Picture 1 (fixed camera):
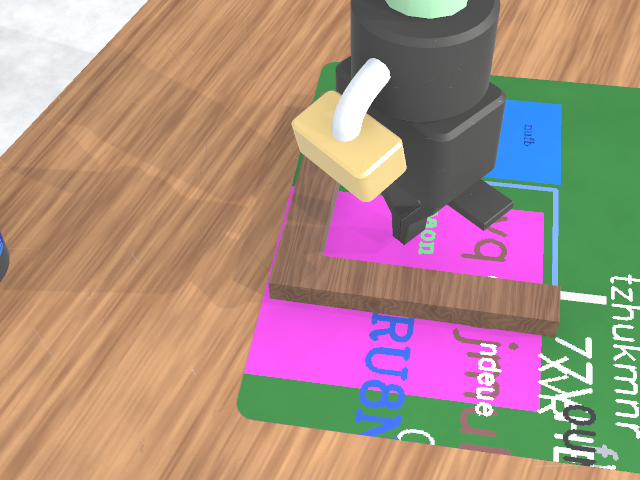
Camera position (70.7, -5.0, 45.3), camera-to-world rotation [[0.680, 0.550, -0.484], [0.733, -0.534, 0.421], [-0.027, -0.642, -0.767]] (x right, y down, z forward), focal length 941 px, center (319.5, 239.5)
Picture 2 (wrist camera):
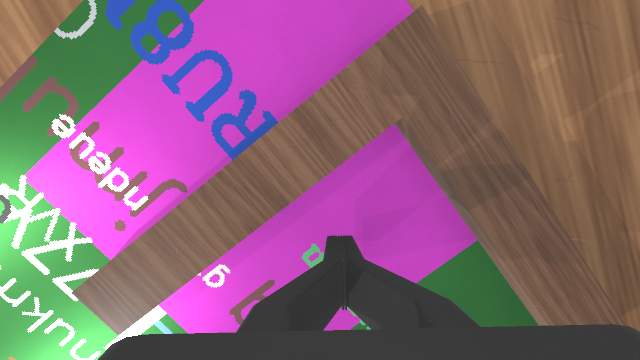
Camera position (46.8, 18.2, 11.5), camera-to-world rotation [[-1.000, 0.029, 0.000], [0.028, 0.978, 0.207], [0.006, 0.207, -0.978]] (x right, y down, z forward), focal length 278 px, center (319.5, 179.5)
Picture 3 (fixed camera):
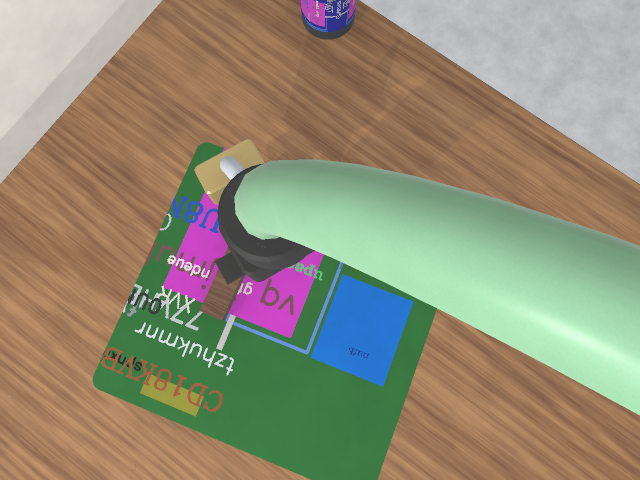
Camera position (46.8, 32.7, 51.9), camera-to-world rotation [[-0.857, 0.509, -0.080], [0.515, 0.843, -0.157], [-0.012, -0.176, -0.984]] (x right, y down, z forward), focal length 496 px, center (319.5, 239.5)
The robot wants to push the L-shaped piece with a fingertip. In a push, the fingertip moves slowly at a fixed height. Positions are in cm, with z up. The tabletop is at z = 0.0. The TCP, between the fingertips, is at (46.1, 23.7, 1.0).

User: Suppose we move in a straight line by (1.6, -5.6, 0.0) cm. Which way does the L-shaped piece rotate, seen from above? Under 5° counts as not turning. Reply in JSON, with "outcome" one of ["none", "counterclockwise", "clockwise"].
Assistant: {"outcome": "clockwise"}

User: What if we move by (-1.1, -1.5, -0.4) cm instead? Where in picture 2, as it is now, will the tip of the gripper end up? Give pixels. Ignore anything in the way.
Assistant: (365, 219)

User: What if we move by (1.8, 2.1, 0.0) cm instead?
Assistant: (299, 302)

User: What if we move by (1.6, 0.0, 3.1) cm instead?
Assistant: (294, 308)

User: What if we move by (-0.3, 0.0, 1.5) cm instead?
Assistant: (350, 276)

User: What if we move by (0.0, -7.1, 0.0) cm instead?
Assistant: (337, 74)
